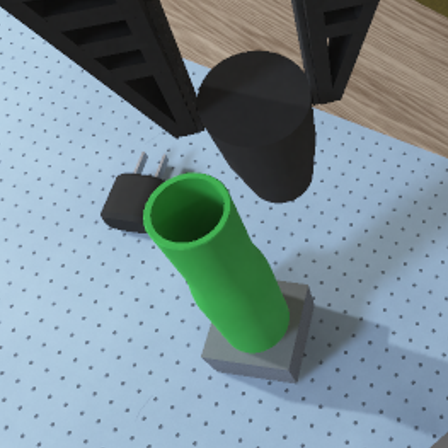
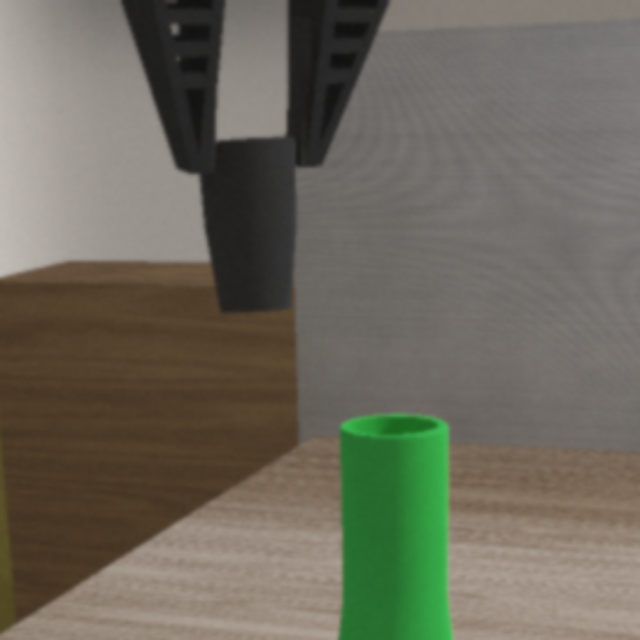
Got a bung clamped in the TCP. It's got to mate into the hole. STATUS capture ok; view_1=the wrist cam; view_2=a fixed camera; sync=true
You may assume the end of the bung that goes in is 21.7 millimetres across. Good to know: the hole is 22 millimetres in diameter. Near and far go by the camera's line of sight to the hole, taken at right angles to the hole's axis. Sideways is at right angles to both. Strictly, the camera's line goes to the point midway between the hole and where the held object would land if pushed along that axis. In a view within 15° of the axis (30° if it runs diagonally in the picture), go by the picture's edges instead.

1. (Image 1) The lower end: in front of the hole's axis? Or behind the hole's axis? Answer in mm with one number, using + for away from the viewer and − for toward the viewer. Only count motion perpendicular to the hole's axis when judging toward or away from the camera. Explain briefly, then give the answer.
Image 1: lower end at (280, 173), hole at (187, 209)
Image 2: lower end at (255, 310), hole at (393, 425)
Let g be the gap along the axis, d the offset away from image 1's camera, and s the offset to the right in image 1
s ≈ 27.1 mm
In image 1 it looks -3.9 mm out along the axis: 0.51 g + 0.85 d - 0.12 s = -3.9
In image 2 it looks 27.5 mm out along the axis: 0.98 g - 0.14 d - 0.15 s = 27.5
Solving: g = 29.6 mm, d = -18.5 mm
So: -18.5
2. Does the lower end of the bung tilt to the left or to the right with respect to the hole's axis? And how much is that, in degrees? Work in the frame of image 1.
2° right
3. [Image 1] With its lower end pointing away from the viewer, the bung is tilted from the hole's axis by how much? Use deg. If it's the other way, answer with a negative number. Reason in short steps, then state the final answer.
If it were straight, the bung would be seen about 31° from end-on
It's seen about 25° from end-on
Its back end leans 31 - 25 = 6° toward the viewer, so its lower end points away from the viewer
So: 6
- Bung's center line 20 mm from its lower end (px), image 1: (268, 138)
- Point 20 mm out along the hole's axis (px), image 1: (167, 177)
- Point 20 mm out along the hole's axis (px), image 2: (392, 343)
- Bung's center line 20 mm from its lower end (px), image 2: (250, 224)
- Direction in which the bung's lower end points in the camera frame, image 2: [0.06, 0.98, 0.20]
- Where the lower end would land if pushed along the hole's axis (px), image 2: (260, 433)
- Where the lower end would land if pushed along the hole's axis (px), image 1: (294, 220)
